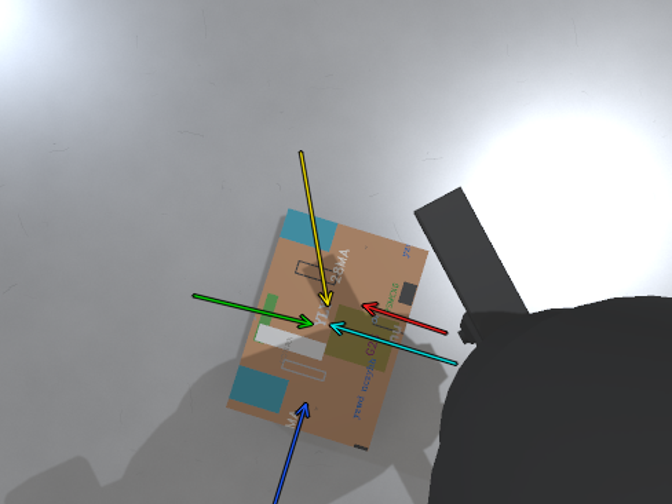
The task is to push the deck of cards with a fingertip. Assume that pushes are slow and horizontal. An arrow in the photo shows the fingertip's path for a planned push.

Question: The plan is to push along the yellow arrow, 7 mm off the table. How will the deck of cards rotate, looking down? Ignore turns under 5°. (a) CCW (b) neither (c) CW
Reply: b

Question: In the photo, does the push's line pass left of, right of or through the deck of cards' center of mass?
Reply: Through it

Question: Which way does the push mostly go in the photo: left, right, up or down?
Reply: down

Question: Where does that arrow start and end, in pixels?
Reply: From (300, 152) to (327, 304)
